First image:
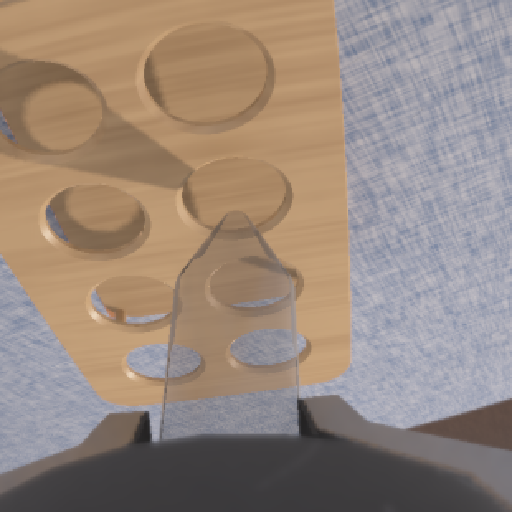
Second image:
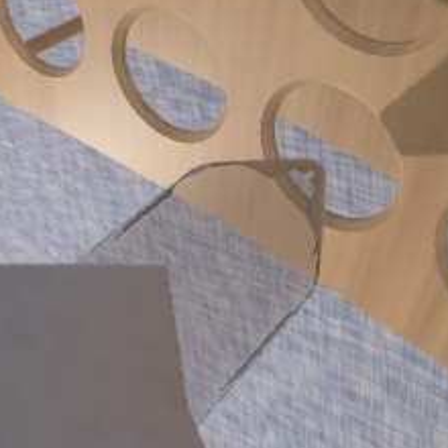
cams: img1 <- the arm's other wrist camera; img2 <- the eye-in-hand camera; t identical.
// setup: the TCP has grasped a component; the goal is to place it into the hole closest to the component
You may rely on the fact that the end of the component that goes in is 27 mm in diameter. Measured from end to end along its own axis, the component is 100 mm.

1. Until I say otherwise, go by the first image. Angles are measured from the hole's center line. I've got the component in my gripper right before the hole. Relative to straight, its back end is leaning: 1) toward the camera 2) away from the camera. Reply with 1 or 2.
1

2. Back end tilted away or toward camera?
toward

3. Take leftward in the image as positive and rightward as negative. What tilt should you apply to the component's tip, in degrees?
4.2°

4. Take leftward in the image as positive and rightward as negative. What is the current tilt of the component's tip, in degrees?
-4.2°

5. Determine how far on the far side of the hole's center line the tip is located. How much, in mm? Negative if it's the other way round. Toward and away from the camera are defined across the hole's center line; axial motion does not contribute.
-0.2
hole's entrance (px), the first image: (234, 200)
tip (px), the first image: (236, 220)
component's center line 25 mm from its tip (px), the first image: (234, 295)
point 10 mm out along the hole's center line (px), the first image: (237, 229)
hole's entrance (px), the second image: (329, 157)
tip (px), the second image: (309, 175)
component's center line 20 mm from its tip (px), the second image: (254, 229)
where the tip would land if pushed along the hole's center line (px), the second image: (329, 158)
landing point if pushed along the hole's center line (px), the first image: (234, 200)
